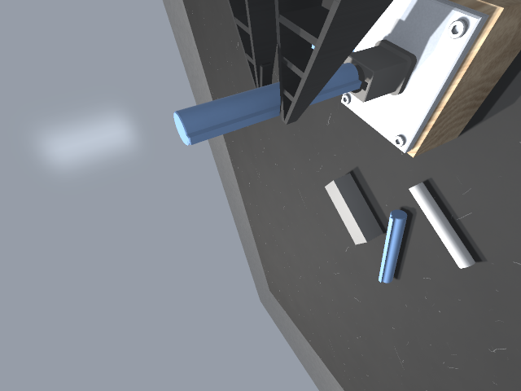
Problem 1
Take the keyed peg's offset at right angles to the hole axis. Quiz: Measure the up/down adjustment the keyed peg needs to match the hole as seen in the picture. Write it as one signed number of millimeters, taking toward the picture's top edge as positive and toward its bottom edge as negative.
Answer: -2 mm
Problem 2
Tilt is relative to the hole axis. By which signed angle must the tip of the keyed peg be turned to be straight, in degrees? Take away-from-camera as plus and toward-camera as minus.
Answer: -5°
